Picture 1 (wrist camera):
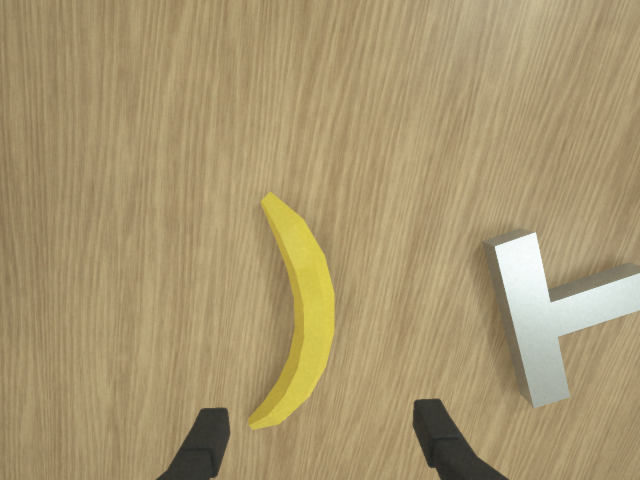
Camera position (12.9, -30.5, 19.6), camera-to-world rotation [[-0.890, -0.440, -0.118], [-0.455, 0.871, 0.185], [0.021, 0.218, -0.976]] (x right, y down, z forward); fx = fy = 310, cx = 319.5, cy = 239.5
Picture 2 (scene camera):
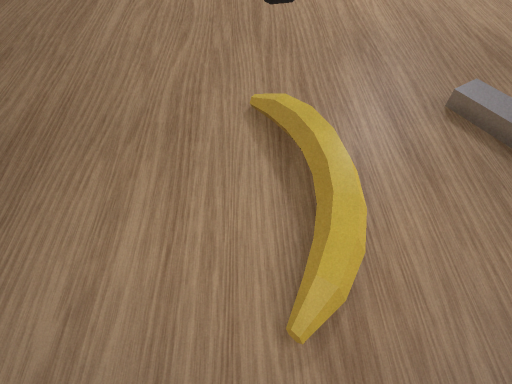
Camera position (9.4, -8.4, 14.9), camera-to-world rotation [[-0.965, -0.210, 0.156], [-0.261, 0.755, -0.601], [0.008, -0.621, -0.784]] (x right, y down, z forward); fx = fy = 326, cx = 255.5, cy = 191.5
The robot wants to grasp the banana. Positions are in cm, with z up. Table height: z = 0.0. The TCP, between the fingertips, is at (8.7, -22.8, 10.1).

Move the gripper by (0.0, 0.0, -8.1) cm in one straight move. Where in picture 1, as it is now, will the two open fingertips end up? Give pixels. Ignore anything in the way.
(264, 317) and (371, 313)

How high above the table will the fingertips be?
2.0 cm

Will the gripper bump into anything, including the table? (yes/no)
no
